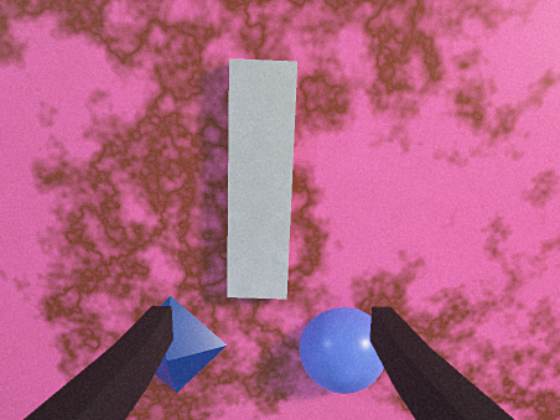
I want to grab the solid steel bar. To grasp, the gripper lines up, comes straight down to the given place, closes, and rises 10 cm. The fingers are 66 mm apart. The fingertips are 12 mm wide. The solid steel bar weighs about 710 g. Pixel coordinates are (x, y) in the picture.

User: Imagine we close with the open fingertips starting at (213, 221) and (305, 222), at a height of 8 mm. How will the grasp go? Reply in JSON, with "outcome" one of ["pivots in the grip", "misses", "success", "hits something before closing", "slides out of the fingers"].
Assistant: {"outcome": "slides out of the fingers"}
